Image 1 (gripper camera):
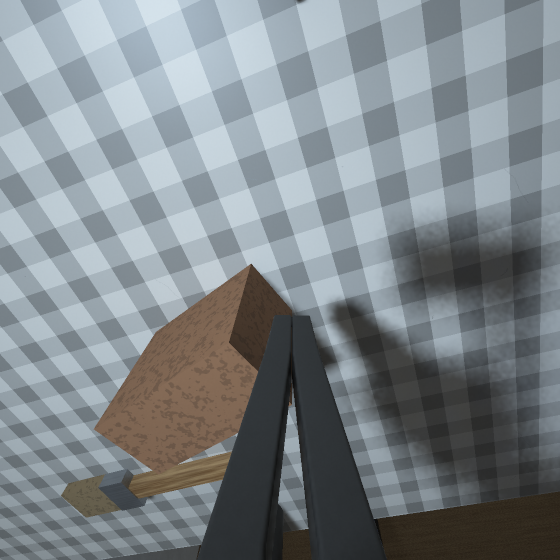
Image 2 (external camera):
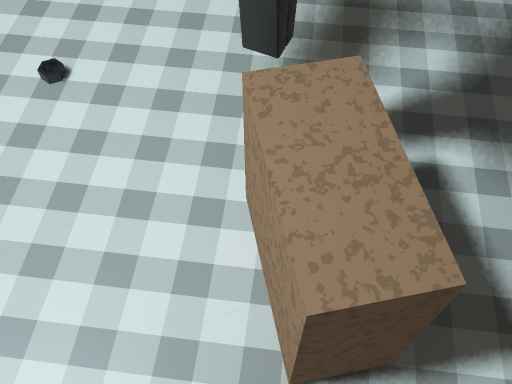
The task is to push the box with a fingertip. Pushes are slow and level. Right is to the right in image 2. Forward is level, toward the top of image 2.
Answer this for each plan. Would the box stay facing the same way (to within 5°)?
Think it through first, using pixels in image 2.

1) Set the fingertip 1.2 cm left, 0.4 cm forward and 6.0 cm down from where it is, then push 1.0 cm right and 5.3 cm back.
Center of mass: (323, 227)
Path: (241, 131) to (261, 222)
Looking along the push, its line passes 2.0 cm right of the center of mass.
Pushing on the right turns it counterclockwise.
Answer: No.
